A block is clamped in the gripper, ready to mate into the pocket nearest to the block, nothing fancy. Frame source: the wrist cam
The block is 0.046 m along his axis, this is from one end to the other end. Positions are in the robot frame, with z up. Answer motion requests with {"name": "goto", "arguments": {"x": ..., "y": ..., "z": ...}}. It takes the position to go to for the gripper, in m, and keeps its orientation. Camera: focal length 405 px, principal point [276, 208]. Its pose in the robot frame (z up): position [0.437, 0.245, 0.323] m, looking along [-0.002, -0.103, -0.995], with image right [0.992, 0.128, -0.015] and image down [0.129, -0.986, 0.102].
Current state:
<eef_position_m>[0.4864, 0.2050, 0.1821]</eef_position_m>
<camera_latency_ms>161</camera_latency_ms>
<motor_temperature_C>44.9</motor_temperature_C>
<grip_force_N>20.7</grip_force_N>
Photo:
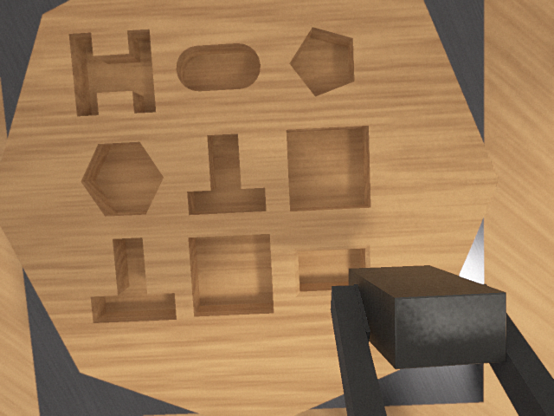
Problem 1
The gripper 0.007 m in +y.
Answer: {"name": "goto", "arguments": {"x": 0.4864, "y": 0.2120, "z": 0.1821}}

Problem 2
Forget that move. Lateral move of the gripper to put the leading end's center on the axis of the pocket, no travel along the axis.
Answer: {"name": "goto", "arguments": {"x": 0.4703, "y": 0.1999, "z": 0.1821}}
